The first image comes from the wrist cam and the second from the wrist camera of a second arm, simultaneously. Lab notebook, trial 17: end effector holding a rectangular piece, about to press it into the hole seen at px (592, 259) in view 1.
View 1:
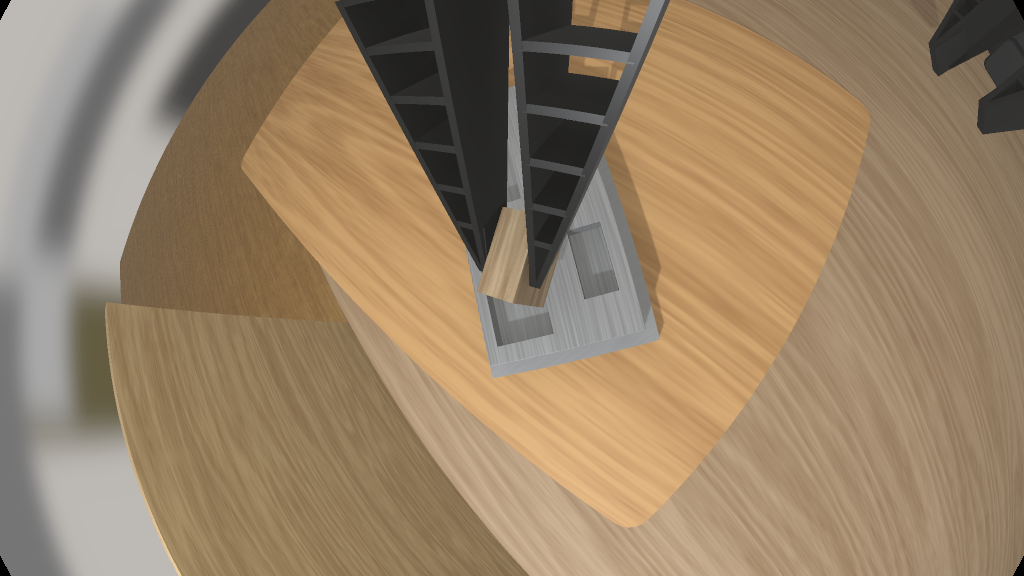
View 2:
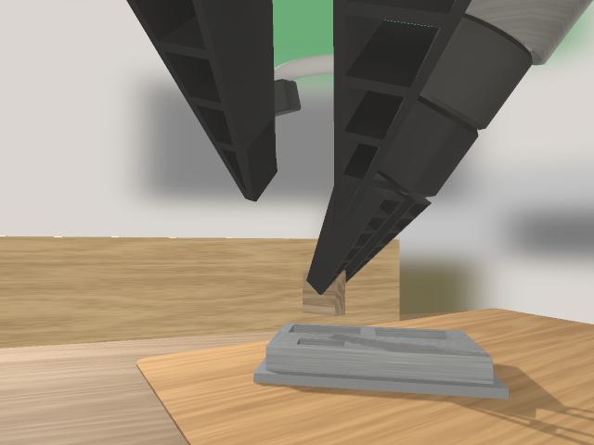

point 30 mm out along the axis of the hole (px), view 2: x=321, y=303

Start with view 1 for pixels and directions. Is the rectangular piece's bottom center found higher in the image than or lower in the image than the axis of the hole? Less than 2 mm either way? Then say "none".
lower

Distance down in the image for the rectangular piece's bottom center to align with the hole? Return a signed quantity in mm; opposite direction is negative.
-6.0
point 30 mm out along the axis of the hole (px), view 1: x=587, y=246
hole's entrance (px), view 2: x=321, y=342
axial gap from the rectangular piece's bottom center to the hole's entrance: 17.2 mm
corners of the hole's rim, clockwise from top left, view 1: x=566, y=231, x=599, y=221, x=619, y=290, x=584, y=299
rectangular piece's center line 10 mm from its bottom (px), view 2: x=323, y=301

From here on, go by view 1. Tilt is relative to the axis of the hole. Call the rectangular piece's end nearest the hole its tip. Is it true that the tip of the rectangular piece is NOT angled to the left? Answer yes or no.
yes
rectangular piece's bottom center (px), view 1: x=538, y=268

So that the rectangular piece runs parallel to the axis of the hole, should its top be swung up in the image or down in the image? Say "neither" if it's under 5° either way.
neither

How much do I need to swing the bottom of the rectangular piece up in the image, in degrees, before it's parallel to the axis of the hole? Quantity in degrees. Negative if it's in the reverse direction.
-1
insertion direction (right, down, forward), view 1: [0.29, 0.11, 0.95]
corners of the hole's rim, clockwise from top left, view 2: x=299, y=338, x=344, y=340, x=344, y=346, x=296, y=344

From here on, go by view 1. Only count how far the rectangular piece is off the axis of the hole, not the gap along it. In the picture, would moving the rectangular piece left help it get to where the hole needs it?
No

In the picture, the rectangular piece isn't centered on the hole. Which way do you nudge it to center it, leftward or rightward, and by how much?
Rightward, 23.6 mm
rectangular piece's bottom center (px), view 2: x=323, y=314

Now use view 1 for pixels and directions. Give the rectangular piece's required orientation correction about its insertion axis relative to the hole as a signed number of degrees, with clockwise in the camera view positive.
-31°

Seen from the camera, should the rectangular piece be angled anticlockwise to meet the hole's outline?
Yes
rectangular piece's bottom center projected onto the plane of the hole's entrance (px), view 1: x=546, y=273
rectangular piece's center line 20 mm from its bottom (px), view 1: x=523, y=260
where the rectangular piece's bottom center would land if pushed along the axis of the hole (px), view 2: x=323, y=334

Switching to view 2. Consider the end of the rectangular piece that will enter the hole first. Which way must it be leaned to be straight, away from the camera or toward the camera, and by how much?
Away from the camera, 6°

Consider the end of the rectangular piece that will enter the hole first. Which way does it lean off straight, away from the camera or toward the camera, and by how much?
Toward the camera, 6°
